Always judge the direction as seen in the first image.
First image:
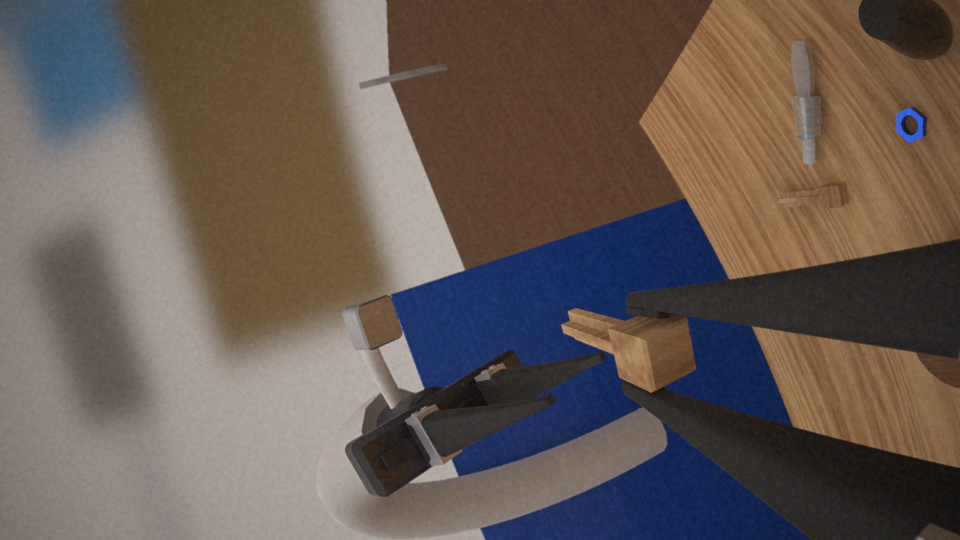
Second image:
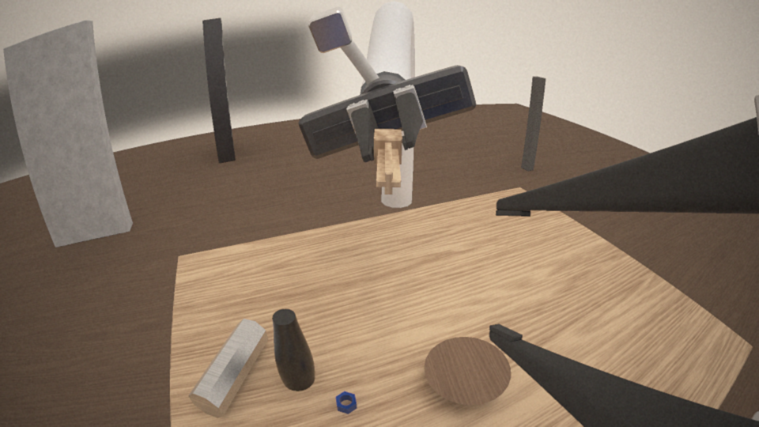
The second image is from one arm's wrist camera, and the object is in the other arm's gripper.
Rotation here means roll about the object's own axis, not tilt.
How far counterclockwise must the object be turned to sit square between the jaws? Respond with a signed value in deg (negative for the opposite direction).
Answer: -19

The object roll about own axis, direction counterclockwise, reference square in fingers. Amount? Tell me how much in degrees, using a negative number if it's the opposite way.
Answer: 19
